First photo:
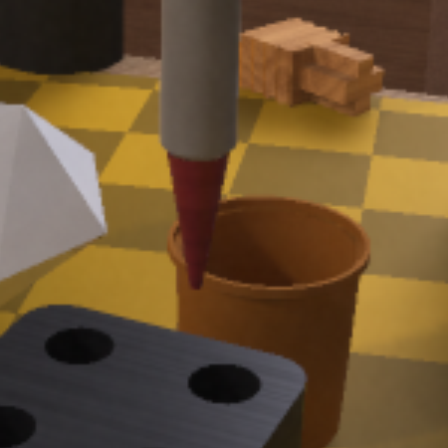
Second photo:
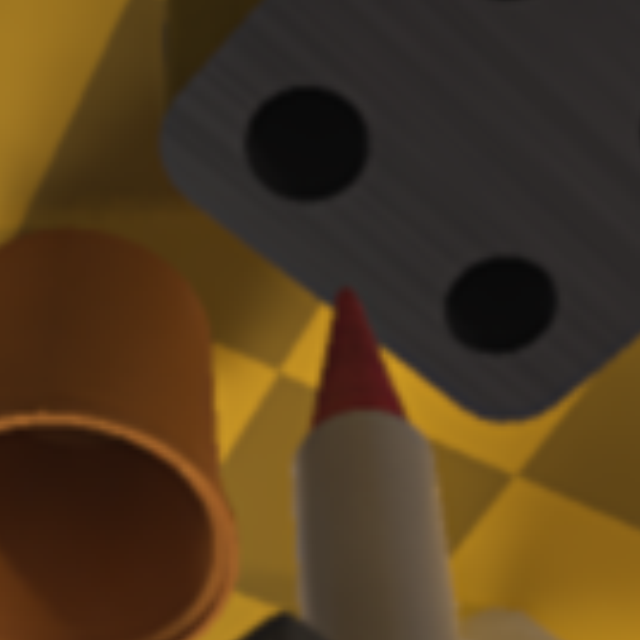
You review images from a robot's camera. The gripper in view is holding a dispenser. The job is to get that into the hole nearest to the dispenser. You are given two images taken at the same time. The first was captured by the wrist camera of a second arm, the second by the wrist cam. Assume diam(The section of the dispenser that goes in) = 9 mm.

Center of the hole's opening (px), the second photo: (307, 145)
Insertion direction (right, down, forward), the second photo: [-0.08, -0.73, 0.68]
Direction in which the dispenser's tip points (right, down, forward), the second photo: [-0.08, -0.73, 0.68]
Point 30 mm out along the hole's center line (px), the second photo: (323, 346)
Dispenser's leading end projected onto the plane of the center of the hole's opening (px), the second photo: (337, 212)
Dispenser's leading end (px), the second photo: (346, 296)
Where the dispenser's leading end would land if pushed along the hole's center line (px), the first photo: (194, 363)

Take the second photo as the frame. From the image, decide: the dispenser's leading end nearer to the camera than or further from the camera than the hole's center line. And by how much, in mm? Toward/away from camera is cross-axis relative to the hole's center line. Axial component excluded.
6.6 mm further

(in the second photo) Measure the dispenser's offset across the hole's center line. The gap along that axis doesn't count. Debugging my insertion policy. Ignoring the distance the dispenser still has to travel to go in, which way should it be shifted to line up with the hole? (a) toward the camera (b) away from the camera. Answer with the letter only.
a
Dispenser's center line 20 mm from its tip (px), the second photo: (360, 443)
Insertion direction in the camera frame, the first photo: [0.01, 0.87, 0.50]
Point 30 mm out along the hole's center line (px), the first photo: (230, 201)
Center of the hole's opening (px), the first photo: (224, 383)
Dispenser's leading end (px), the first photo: (195, 286)
